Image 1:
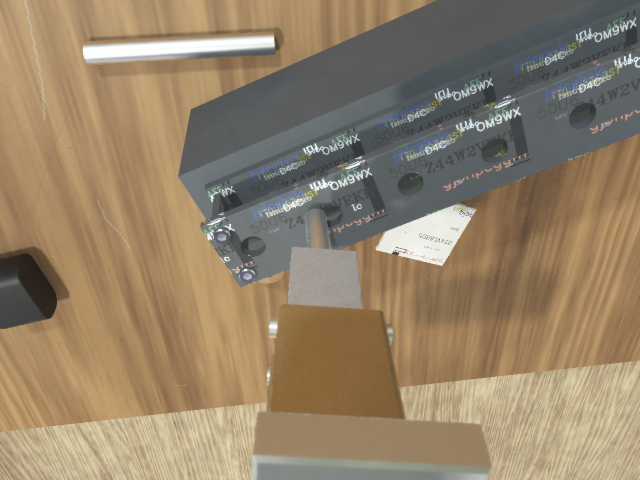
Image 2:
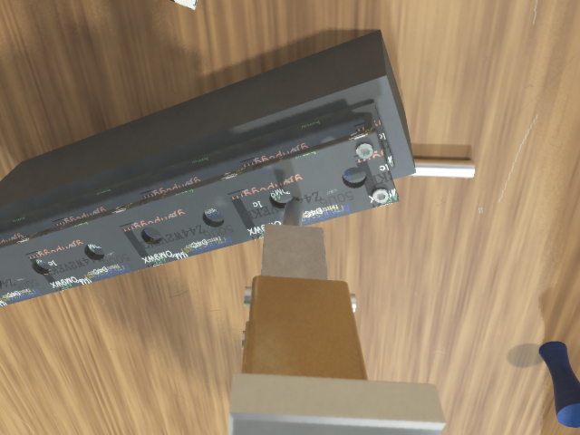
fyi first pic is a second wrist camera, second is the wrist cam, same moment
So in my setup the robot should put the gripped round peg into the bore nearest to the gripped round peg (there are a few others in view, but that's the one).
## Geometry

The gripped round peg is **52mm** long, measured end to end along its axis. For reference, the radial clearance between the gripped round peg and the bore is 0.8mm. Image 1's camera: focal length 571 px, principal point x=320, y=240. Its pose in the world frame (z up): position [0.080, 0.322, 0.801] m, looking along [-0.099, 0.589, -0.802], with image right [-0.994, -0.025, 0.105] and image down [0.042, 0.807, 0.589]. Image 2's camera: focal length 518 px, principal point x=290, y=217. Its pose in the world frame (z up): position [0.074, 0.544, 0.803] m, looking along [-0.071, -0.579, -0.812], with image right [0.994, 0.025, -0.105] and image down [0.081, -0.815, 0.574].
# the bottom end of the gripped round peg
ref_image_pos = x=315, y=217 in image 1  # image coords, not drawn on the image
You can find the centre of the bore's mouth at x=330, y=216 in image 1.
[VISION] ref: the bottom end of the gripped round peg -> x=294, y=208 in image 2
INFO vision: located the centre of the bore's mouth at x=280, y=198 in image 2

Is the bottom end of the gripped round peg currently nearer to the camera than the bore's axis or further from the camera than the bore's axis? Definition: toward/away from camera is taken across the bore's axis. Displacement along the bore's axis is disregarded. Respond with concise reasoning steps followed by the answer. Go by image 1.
Image 1: tip at x=315, y=217, bore at x=330, y=216
Image 2: tip at x=294, y=208, bore at x=280, y=198
Let g be the gap along the axis, d the offset away from image 1's camera, and s the offset to the right in image 1
s ≈ -5.1 mm
In image 1 it looks -0.8 mm out along the axis: 0.57 g + 0.82 d + 0.02 s = -0.8
In image 2 it looks 2.5 mm out along the axis: 0.56 g - 0.78 d + 0.29 s = 2.5
Solving: g = 3.0 mm, d = -2.9 mm
So: nearer
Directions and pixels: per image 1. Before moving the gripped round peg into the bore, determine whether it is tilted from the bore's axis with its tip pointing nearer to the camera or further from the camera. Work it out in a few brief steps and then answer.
If it were straight, the gripped round peg would be seen about 34° from end-on
It's seen about 38° from end-on
Its back end leans 38 - 34 = 4° further from the camera, so its tip points nearer to the camera
So: nearer
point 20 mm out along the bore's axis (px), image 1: x=337, y=250
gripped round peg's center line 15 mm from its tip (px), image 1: x=319, y=245
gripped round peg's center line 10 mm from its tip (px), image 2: x=291, y=222
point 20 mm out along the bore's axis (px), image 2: x=274, y=229
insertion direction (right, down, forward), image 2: [0.10, -0.57, 0.81]
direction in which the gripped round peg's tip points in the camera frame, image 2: [0.09, -0.53, 0.85]
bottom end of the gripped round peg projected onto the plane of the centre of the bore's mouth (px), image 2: x=294, y=204
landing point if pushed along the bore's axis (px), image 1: x=314, y=212
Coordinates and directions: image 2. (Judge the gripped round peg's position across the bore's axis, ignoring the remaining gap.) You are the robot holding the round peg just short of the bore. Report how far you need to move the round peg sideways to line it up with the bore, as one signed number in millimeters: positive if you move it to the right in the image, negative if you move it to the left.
-5.7 mm
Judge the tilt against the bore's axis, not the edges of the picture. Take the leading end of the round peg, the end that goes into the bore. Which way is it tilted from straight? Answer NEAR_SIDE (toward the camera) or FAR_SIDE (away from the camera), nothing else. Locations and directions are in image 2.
FAR_SIDE
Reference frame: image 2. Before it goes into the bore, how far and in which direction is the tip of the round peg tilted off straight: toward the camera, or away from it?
3° away from the camera
